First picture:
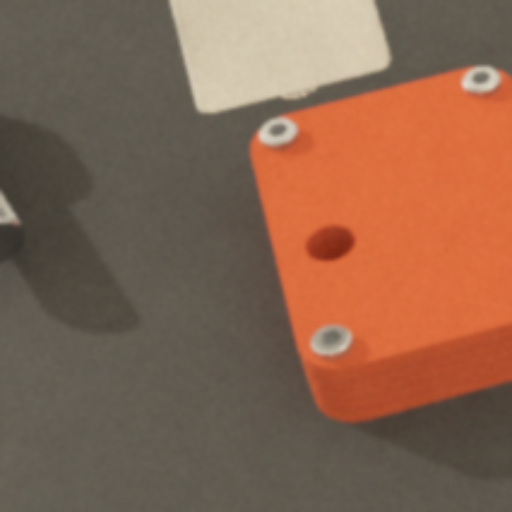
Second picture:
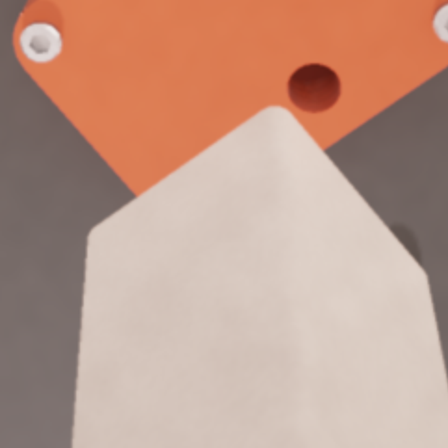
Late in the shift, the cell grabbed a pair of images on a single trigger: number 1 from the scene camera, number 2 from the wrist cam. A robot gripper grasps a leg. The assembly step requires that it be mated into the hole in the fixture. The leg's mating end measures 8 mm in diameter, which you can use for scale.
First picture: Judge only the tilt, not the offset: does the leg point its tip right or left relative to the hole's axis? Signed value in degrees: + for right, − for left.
0
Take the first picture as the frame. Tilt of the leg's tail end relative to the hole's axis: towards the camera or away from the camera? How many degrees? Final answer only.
0°
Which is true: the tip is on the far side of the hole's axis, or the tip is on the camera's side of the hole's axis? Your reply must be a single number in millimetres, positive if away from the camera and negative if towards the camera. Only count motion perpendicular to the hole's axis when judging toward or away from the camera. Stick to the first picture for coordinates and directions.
11.8
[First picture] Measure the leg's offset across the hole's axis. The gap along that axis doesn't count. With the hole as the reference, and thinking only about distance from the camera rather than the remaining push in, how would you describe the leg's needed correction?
Closer to the camera
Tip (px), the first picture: [296, 83]
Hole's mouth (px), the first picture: [330, 243]
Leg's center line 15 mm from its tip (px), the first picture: [276, 15]
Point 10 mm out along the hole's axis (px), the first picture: [318, 201]
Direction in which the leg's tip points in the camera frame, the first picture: [0.06, 0.68, 0.73]
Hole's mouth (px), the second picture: [314, 88]
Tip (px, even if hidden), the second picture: [252, 209]
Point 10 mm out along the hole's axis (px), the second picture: [320, 117]
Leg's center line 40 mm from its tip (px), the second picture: [265, 425]
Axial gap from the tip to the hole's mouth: 26.1 mm
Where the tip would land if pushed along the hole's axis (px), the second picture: [247, 121]
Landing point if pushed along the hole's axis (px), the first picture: [328, 193]
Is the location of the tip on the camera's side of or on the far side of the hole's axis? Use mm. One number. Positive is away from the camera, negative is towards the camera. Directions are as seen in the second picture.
4.5
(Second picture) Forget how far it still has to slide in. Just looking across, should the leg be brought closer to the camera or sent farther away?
closer
